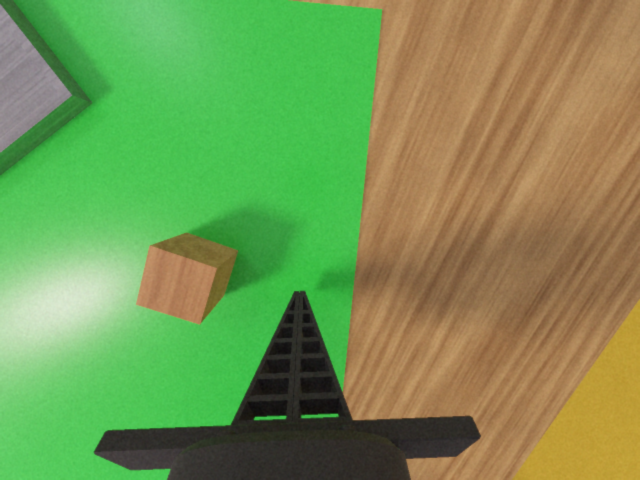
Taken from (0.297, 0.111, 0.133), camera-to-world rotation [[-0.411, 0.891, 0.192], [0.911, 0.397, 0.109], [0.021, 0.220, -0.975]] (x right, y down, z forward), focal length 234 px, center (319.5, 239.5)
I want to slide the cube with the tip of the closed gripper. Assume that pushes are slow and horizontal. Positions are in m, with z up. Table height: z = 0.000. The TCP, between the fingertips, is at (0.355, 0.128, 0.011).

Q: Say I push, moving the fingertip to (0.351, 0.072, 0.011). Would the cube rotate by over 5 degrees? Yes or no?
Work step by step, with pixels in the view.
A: The push goes from (300, 297) to (207, 251).
In the view, it goes mostly left.
The center of mass is at (192, 274). Projected to the push's height, it's at (196, 271).
The push's line passes above the center of mass.
Pushing left, above the center of mass, turns it counterclockwise.
Answer: Yes
